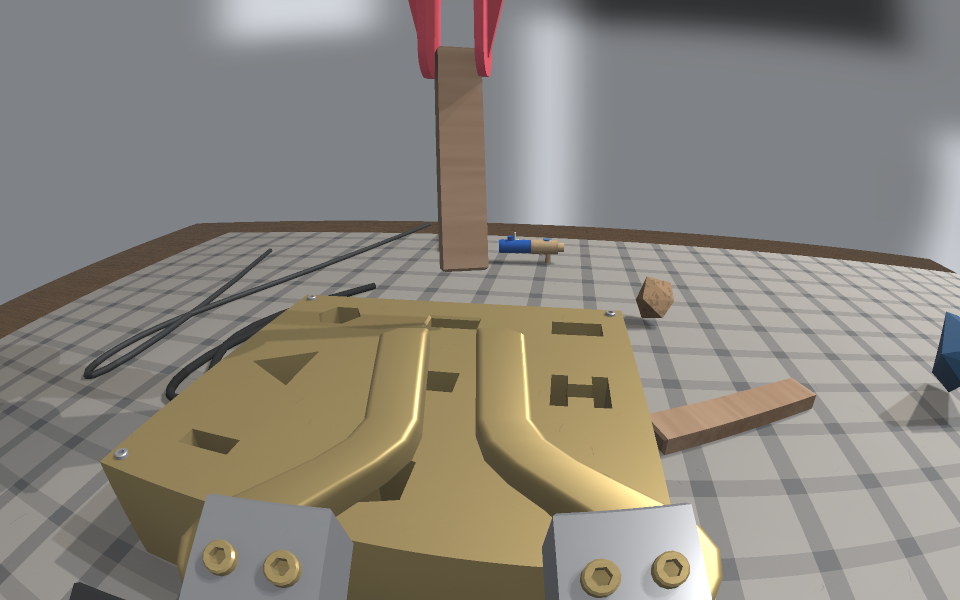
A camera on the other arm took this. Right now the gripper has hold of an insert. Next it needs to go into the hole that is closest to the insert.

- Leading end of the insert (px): (464, 270)
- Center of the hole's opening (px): (452, 322)
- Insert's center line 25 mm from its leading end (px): (462, 208)
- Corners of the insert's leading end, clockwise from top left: (443, 271), (481, 269), (485, 270), (446, 272)
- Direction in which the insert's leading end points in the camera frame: [0.03, 0.99, 0.12]
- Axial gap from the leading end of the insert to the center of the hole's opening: 21.6 mm
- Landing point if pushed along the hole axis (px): (465, 320)
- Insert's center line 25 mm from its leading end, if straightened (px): (463, 208)
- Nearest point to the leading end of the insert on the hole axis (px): (450, 271)
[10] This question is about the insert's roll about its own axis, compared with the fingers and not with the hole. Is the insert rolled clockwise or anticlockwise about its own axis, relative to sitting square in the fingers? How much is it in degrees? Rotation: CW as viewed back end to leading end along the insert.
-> 25° anticlockwise
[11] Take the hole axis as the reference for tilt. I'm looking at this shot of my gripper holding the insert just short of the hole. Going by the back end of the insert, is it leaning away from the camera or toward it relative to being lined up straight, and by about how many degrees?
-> Away from the camera, 14°
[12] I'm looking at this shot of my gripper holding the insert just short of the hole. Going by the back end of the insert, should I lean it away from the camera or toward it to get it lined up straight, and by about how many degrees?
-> Toward the camera, 14°
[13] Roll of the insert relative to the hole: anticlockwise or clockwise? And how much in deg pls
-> 25° anticlockwise
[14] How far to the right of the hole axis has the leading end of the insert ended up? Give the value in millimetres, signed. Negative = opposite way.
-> 5.3
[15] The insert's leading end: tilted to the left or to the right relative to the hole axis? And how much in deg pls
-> 1° right
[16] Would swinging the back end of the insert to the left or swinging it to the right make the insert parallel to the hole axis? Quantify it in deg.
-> 1° right
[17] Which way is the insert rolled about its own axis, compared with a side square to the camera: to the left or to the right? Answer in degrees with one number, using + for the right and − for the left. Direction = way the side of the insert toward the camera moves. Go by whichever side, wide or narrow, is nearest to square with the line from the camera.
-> 13
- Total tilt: 14°
